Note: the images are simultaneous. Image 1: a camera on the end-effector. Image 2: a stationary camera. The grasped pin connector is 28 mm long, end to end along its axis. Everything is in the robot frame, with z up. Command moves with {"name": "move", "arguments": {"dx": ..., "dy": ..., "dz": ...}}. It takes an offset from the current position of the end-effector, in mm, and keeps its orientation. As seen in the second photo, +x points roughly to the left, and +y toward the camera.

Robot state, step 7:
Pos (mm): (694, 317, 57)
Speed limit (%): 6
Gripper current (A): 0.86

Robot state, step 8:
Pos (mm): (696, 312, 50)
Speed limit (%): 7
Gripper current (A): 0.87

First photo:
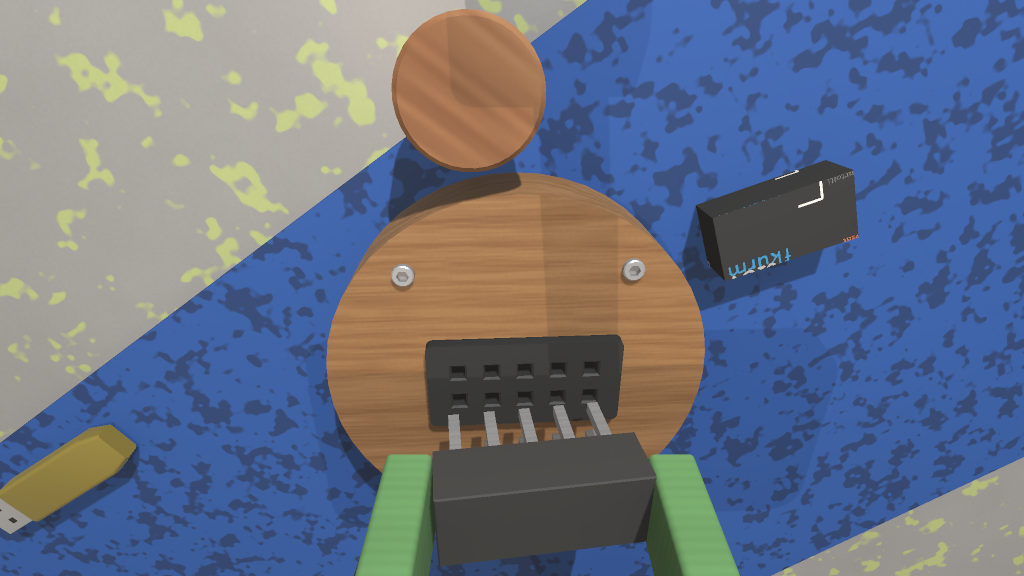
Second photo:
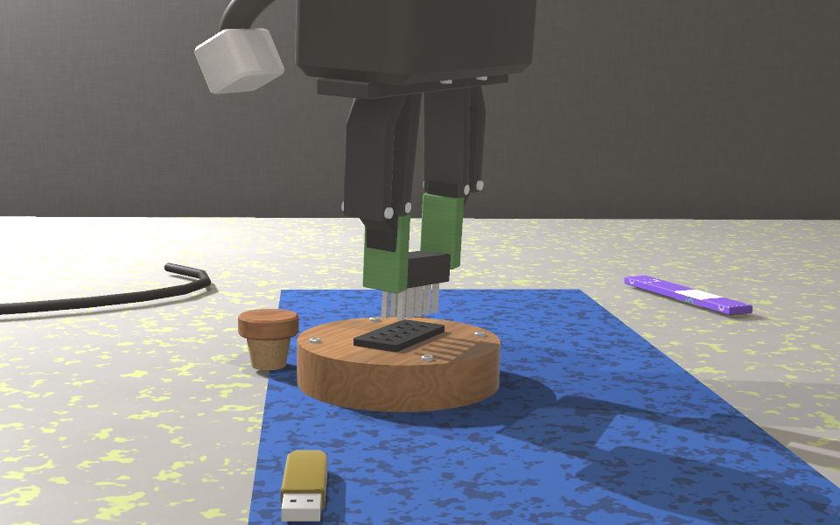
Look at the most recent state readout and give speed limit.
7%
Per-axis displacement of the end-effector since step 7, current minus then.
(2, -5, -7)
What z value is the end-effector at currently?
50 mm
